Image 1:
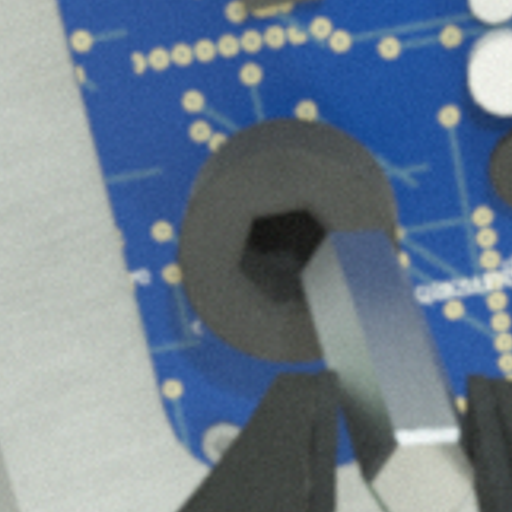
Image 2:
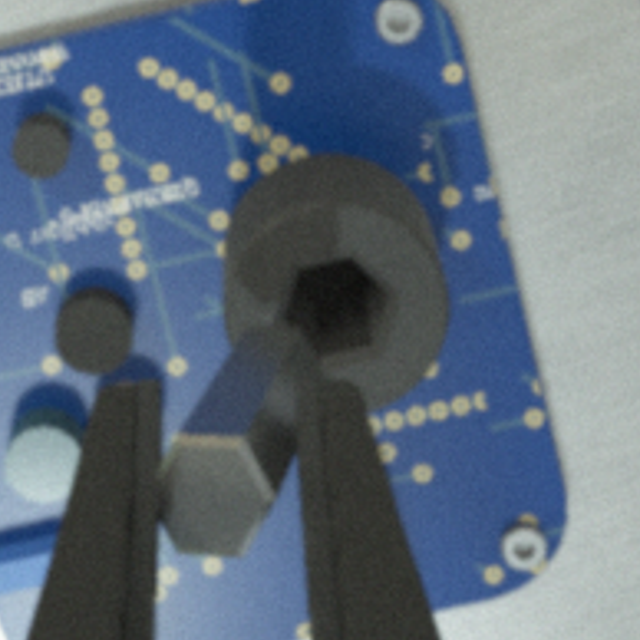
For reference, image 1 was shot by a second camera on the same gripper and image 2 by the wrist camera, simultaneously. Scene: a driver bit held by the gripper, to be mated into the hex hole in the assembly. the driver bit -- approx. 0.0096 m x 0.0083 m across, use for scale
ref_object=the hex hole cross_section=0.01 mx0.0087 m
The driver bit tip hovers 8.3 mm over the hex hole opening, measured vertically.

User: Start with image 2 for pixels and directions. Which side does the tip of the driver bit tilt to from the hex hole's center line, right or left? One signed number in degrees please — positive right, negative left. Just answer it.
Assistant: 9
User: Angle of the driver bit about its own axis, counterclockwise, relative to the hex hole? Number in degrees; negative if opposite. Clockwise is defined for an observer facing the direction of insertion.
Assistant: -13
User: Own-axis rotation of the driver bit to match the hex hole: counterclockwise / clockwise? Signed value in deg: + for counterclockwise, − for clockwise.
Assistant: 13
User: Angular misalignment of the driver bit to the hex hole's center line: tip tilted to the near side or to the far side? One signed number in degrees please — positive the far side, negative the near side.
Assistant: 12
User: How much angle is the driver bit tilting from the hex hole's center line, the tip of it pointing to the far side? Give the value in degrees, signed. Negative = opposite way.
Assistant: 12
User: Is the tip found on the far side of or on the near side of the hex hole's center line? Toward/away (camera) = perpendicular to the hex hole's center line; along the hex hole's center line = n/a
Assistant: far side
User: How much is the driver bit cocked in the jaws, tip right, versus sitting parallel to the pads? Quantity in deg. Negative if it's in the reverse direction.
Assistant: 10
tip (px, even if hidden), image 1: (353, 270)
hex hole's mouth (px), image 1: (289, 260)
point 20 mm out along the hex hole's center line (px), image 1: (281, 333)
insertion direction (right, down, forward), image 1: [-0.04, -0.43, 0.90]
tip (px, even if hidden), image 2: (274, 374)
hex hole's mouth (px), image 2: (336, 311)
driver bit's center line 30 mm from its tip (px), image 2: (214, 487)
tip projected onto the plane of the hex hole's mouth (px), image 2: (271, 332)
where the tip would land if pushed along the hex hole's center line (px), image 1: (353, 242)
